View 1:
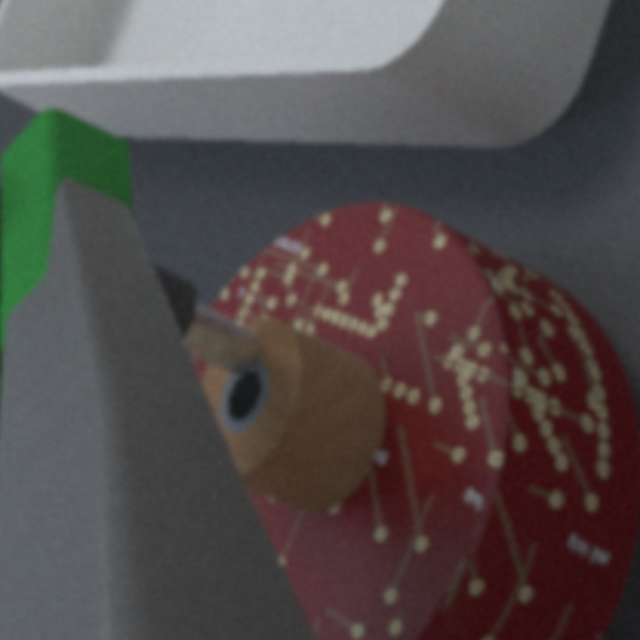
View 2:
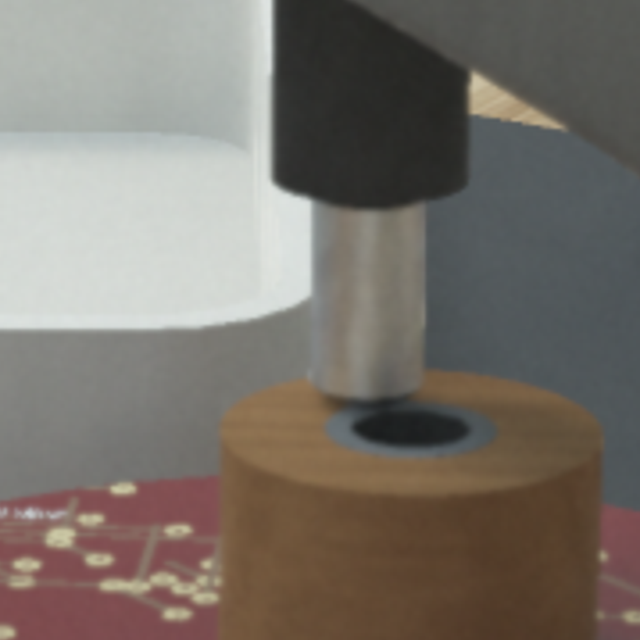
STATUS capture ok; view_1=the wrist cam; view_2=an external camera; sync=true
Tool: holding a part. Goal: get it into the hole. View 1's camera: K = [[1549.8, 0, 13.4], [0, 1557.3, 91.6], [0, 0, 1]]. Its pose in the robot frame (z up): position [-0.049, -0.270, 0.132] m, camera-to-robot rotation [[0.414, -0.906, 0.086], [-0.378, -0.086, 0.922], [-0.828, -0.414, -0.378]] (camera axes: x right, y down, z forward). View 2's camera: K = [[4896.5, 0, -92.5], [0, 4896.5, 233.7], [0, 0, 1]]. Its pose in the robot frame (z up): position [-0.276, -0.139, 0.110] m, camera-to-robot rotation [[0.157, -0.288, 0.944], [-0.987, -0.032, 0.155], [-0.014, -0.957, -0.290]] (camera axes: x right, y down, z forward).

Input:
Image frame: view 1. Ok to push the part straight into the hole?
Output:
No. Shift the part 4.2 mm down in the image and 2.3 mm closer to the camera. Then push it straight in.
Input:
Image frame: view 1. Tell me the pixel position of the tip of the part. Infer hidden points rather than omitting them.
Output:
(247, 354)
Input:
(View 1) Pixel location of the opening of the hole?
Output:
(244, 396)
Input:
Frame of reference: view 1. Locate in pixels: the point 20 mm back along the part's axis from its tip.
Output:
(102, 286)
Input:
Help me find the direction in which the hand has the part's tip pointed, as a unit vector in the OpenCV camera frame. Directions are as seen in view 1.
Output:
[0.82, 0.42, 0.38]
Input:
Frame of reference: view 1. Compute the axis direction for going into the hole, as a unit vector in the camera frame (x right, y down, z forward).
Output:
[0.83, 0.41, 0.38]
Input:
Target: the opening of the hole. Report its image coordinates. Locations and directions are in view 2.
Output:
(410, 429)
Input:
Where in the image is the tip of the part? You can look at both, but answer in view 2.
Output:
(366, 396)
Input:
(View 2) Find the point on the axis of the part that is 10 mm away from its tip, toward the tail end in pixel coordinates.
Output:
(369, 198)
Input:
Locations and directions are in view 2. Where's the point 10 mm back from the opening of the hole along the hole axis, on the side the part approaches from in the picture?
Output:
(414, 229)
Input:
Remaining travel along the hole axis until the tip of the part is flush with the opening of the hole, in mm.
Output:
0.2 mm
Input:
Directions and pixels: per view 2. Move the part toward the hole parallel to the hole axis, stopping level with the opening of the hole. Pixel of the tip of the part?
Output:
(366, 399)
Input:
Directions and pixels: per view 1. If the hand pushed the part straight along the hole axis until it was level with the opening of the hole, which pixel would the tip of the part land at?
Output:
(248, 355)
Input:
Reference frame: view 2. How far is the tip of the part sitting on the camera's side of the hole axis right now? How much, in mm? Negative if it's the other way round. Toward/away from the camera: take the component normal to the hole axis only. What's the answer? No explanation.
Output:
-4.3
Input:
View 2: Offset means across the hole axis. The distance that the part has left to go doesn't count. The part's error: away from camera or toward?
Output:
Away from the camera.
